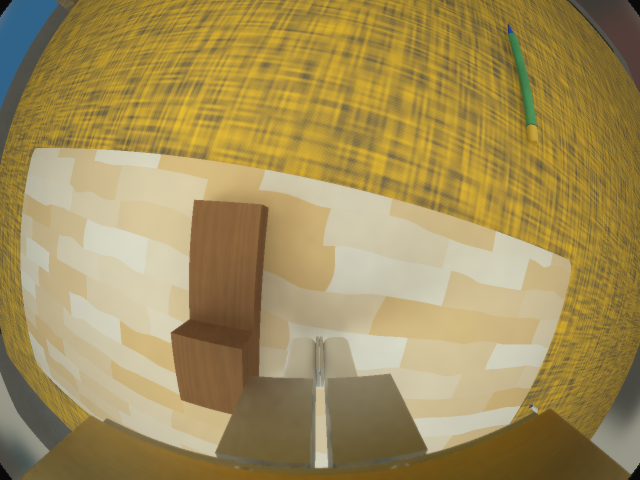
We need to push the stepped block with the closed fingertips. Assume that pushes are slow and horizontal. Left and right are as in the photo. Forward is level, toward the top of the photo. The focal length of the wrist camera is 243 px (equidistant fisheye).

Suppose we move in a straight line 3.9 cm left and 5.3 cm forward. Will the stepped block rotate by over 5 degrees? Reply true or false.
true

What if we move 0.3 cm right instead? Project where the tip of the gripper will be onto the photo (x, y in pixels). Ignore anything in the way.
(325, 344)
